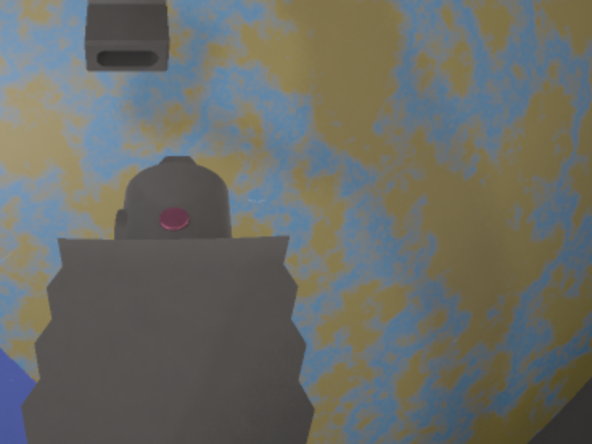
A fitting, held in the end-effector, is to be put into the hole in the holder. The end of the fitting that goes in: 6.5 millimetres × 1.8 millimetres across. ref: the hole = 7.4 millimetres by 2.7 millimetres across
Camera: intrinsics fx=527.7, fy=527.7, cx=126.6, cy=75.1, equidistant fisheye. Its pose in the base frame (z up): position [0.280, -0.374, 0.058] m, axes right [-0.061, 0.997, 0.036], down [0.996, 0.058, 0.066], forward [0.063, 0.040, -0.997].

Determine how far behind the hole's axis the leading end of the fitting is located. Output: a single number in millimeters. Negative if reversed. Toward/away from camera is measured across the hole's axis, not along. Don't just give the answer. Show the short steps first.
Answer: Tip at [177, 159], hole at [127, 58]
Gap along the axis ≈ 11.2 mm
Pushed straight in, it lands at [171, 82]
Its miss has a component of 25.1 px away from the viewer
Scale that way ≈ 5.62 px/mm
Offset = 25.1 / 5.62 = 4.5 mm
So: 4.5
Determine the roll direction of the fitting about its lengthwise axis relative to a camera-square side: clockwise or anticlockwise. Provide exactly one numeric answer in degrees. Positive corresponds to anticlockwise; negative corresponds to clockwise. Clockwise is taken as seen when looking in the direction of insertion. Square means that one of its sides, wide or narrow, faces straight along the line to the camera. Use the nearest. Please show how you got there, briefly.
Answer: Across its tip, its midline runs from [163, 159] to [191, 158]
Square to the camera, that would run from [163, 159] to [191, 159]
So it's rolled about 2° anticlockwise
So: 2
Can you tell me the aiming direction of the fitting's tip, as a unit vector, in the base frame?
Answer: [-0.50, 0.08, -0.86]
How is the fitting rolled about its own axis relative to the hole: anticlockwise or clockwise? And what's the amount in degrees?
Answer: 6 deg anticlockwise
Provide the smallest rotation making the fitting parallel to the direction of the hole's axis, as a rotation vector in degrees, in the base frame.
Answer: [-4, 14, 4]
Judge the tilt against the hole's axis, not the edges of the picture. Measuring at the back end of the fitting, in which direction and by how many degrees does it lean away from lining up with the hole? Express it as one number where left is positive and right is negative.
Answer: +4°
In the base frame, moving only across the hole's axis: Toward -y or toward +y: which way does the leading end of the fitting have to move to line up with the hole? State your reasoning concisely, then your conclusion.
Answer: Move to the right ≈ -5.3 mm, along [-0.10, 0.99, 0.08]
Move away from the viewer ≈ -4.5 mm, along [0.71, 0.13, -0.69]
y: -5.3 × 0.99 + -4.5 × 0.13 = -5.8 mm
So: -y
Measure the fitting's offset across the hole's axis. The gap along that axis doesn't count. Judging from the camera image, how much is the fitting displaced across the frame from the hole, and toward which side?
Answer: 5.3 mm toward the right
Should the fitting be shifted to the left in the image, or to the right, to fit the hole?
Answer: It should be shifted to the left.
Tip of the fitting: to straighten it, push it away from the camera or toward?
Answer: Toward
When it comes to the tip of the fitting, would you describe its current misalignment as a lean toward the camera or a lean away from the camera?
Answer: Away
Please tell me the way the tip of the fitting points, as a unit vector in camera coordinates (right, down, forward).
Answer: [0.08, -0.55, 0.83]
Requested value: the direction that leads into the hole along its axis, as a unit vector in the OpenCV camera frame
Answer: [0.00, -0.74, 0.67]
